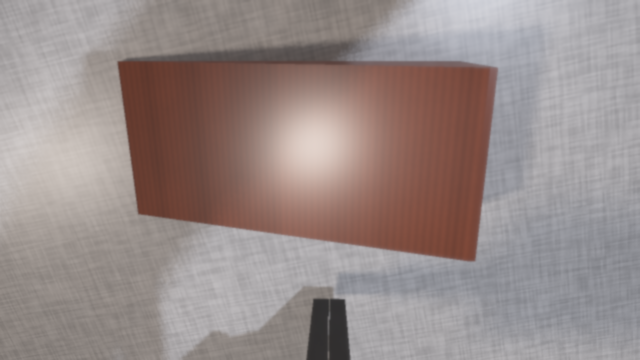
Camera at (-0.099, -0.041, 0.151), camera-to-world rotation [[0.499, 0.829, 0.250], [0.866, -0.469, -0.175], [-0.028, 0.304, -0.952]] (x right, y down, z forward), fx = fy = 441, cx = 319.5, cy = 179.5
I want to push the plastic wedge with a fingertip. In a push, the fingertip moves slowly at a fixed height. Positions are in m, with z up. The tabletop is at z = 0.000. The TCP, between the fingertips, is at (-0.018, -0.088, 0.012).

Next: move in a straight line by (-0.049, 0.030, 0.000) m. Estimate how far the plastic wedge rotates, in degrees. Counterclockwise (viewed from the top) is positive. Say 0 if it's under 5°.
0

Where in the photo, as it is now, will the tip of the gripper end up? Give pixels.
(335, 156)

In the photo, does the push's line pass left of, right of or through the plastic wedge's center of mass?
Through it

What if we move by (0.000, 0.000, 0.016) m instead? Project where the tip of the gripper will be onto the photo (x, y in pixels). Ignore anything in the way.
(329, 336)
